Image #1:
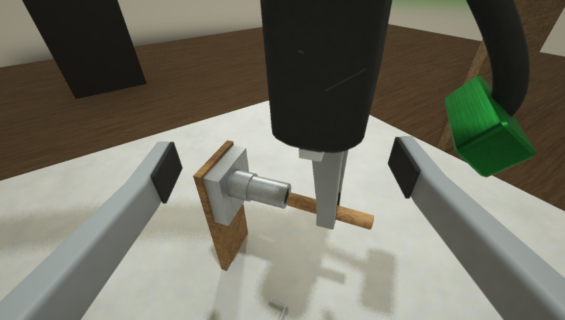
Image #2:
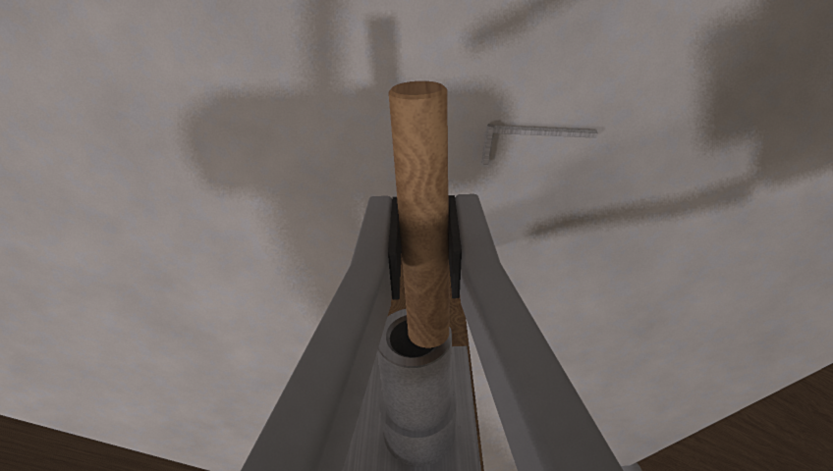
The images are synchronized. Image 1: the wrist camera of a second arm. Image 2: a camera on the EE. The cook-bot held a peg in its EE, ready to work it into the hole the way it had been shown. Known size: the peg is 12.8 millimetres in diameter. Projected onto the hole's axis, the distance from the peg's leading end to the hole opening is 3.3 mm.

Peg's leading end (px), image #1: (289, 198)
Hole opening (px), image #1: (287, 196)
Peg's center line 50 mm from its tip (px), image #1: (343, 214)
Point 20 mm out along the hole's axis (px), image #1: (307, 201)
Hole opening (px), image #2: (413, 335)
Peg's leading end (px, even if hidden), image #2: (428, 333)
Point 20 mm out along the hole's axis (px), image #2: (411, 289)
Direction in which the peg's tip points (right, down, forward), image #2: [0.04, 0.84, 0.54]
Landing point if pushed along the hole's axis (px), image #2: (429, 340)
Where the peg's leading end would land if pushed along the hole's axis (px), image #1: (285, 198)
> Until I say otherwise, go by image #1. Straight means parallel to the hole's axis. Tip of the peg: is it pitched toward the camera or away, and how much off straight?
Toward, 3.0°
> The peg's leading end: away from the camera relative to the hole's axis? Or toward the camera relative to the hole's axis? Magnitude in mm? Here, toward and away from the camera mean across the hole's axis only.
Toward, 5.0 mm
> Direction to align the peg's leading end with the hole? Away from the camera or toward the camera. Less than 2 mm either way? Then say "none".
Away
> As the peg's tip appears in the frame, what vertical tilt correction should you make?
Tip tilted down
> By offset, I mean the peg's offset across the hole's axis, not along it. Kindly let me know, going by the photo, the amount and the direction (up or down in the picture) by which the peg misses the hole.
Down, 2.0 mm
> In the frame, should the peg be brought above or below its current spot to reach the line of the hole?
Above
